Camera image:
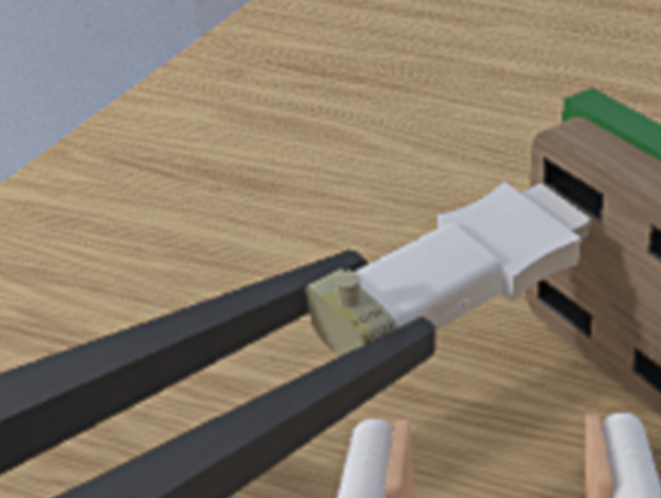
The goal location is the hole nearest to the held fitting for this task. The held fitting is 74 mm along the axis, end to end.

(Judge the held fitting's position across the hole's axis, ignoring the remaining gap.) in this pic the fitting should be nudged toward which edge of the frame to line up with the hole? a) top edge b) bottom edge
a
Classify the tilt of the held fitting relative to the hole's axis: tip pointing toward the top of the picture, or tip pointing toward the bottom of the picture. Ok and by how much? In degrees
up, 3.5°
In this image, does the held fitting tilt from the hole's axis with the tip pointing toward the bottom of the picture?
no
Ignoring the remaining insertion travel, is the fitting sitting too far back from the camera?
Yes.
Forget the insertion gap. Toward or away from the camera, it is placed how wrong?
Too far away from the camera
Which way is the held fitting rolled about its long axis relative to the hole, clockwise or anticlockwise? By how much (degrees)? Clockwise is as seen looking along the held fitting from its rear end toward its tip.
clockwise, 4.3°
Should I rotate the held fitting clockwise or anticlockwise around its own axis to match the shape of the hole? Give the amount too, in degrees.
anticlockwise, 4.3°
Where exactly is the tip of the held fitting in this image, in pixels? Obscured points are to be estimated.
[565, 208]
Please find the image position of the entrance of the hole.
[572, 189]
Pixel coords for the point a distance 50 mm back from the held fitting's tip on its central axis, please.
[418, 289]
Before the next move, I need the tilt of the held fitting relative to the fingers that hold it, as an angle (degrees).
1.7°
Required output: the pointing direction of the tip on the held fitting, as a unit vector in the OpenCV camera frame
[0.77, -0.41, 0.49]
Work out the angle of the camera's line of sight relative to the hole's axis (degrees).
53.8°
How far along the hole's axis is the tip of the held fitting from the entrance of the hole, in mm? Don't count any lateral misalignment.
3.3 mm
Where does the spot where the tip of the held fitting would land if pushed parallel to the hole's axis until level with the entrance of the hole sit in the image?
[574, 204]
